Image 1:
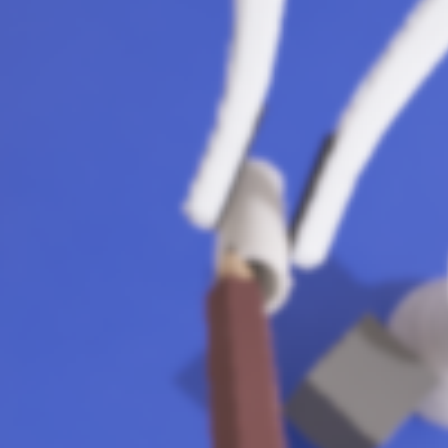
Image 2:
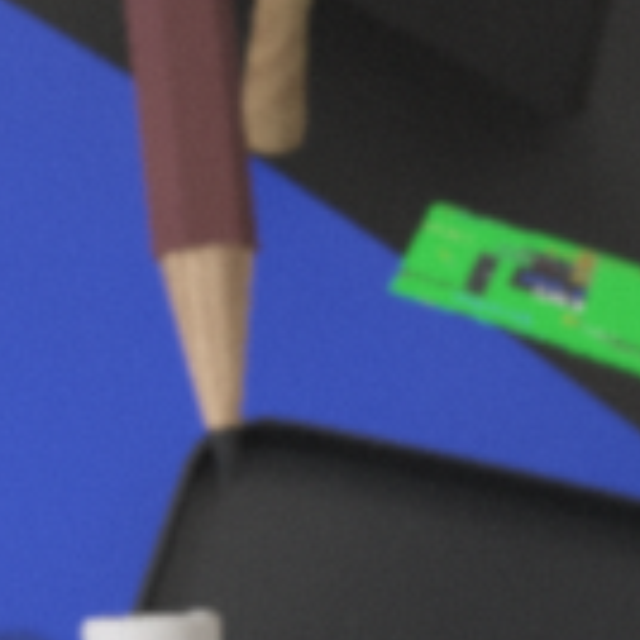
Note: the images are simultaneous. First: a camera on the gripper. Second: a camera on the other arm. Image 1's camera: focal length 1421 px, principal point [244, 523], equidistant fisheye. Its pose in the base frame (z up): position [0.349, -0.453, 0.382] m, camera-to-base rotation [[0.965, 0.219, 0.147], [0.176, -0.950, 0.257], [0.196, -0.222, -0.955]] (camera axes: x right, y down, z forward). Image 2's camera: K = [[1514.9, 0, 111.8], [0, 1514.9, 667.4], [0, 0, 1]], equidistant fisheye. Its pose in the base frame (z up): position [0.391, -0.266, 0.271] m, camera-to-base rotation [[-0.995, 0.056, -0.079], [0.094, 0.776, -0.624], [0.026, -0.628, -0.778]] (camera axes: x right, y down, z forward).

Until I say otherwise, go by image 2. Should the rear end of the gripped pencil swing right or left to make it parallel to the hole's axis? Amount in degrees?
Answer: right, 2 degrees
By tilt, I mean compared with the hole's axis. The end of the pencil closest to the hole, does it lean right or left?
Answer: It leans right.
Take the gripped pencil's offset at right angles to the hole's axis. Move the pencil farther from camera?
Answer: Yes
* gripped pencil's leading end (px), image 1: [230, 247]
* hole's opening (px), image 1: [251, 284]
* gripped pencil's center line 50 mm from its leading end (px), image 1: [244, 404]
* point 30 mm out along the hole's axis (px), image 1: [251, 369]
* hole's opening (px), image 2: [151, 617]
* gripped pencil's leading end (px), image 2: [229, 485]
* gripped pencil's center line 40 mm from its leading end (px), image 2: [182, 36]
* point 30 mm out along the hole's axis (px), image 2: [133, 291]
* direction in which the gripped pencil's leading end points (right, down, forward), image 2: [0.09, 0.99, 0.06]
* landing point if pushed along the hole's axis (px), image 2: [236, 614]
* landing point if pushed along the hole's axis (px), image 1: [231, 221]
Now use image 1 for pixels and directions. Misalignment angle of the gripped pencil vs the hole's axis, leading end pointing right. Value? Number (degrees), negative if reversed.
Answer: -3
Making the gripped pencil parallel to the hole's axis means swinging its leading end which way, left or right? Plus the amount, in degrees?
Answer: right, 3 degrees
